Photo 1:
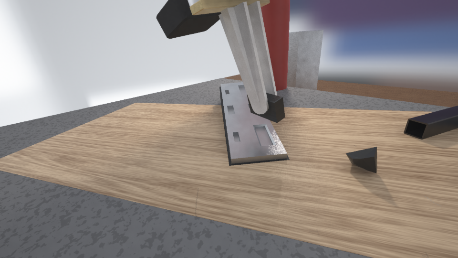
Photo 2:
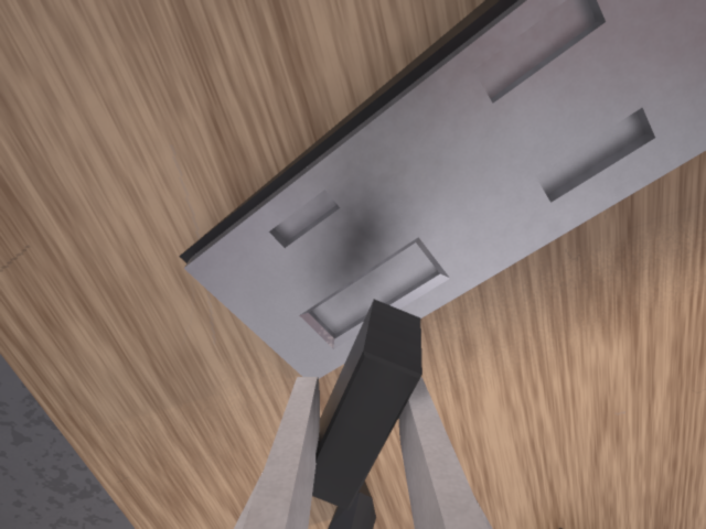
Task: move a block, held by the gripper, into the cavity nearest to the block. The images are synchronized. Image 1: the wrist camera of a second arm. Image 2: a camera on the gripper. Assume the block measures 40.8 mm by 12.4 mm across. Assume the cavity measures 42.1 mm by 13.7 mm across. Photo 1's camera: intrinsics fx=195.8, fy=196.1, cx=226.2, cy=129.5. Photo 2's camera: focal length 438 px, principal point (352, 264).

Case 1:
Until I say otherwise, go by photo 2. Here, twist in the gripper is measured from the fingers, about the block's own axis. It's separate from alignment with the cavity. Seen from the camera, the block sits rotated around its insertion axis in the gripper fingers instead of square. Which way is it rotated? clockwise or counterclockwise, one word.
clockwise
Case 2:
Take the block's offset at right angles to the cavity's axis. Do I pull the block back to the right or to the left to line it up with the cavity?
right
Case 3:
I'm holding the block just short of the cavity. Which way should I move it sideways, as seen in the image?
Right.
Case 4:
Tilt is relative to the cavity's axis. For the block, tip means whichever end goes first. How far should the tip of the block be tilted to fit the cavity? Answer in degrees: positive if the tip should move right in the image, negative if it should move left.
-7°
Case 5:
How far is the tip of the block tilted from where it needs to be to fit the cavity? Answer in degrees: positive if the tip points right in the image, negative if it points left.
+7°
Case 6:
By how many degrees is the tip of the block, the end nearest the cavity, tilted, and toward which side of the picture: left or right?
7° to the right
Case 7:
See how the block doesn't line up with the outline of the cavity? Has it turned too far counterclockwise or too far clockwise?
counterclockwise
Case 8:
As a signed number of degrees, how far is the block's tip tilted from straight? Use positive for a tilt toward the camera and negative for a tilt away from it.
-9°
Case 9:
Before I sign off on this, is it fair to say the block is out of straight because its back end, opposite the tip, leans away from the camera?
No
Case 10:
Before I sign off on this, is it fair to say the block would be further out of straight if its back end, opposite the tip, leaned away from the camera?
No
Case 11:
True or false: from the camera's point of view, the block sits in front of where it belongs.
False
